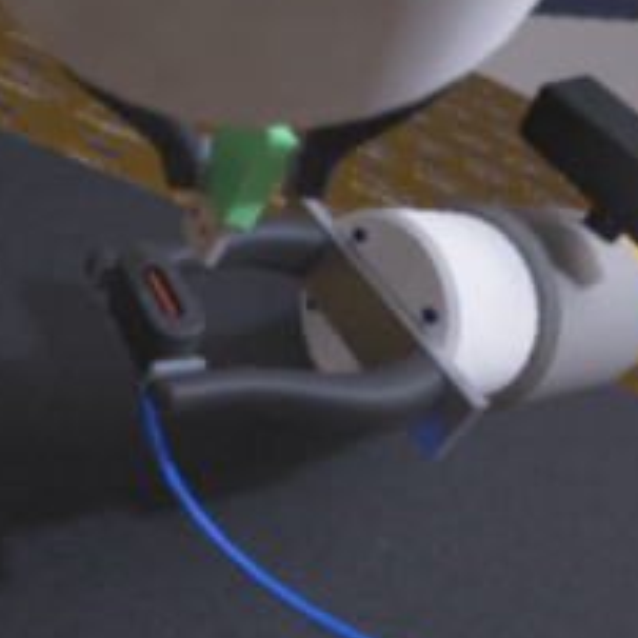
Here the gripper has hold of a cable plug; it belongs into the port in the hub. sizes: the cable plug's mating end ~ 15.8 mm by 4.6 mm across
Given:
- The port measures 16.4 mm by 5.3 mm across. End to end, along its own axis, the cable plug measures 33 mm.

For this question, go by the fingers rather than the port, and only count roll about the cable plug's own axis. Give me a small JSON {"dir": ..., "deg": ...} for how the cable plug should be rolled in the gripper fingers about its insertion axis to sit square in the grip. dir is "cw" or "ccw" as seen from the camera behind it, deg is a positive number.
{"dir": "cw", "deg": 24.1}
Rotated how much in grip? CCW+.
+24.1°
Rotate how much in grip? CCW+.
-24.1°
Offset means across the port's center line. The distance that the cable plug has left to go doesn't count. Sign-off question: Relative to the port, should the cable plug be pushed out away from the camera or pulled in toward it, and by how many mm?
In toward the camera, 4.4 mm
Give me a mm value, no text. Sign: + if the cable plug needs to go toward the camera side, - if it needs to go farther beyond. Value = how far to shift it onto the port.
4.4
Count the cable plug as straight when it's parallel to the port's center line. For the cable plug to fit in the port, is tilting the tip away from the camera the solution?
Yes
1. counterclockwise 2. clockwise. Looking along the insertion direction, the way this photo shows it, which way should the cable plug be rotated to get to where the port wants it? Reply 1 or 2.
1
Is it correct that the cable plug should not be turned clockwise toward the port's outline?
Yes
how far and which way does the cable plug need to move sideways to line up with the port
4.2 mm left
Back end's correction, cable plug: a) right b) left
b
